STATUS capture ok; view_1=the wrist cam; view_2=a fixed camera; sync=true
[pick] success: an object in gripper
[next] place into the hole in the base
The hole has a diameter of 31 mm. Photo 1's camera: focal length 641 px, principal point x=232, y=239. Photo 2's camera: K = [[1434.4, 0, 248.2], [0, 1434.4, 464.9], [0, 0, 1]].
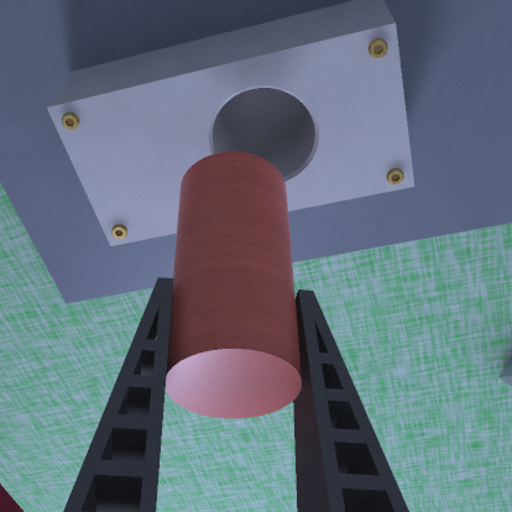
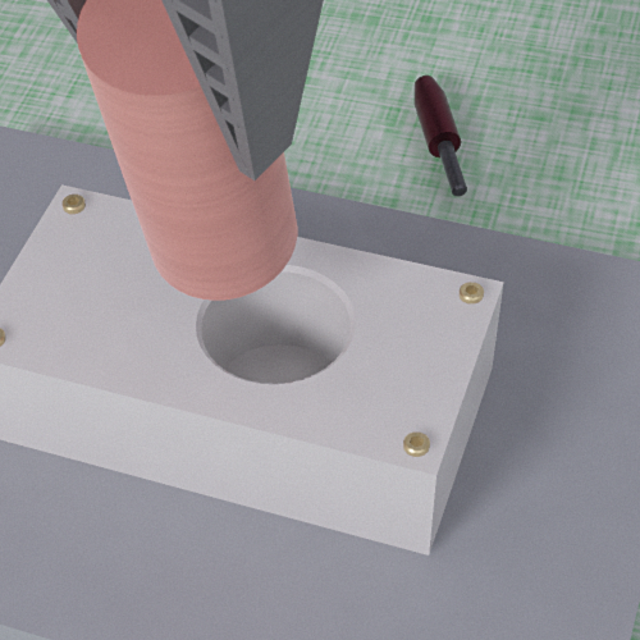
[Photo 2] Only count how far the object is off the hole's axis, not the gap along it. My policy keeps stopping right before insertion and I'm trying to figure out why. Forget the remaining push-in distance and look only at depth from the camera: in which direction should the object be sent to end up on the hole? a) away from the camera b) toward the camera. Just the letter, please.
b

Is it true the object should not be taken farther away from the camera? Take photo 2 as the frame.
Yes

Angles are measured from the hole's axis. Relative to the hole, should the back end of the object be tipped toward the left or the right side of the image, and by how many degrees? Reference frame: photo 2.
Toward the right side, 5 degrees

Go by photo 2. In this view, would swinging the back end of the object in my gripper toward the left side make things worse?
Yes

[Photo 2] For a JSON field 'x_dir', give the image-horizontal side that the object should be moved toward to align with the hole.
right

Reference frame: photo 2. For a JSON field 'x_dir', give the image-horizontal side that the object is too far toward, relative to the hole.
left

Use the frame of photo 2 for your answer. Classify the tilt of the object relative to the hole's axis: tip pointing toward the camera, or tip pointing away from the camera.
away

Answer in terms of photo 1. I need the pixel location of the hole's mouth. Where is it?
x=263, y=138

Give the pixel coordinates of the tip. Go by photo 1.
x=233, y=192

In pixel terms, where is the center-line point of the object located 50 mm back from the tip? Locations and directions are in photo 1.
x=233, y=348

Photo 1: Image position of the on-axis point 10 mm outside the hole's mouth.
x=263, y=154

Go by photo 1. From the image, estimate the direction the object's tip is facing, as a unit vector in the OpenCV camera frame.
[0.00, -0.74, 0.68]

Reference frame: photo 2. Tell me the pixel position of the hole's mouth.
x=275, y=322

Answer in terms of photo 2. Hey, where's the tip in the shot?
x=223, y=236

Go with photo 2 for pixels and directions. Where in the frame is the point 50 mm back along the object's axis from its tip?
x=177, y=62

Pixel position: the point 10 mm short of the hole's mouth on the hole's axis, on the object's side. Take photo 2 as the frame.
x=273, y=289

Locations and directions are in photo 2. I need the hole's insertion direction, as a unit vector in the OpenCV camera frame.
[0.05, 0.59, 0.81]

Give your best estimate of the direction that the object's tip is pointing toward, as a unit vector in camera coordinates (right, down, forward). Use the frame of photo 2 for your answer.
[0.13, 0.42, 0.90]

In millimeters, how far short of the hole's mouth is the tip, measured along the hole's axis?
24.2 mm

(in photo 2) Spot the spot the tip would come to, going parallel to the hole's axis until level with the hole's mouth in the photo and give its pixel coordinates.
x=230, y=320

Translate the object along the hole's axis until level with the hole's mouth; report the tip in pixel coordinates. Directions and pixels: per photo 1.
x=236, y=150

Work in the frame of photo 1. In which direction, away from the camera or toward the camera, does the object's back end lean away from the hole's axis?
away

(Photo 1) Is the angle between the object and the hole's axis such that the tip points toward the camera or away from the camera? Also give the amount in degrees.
toward, 12°
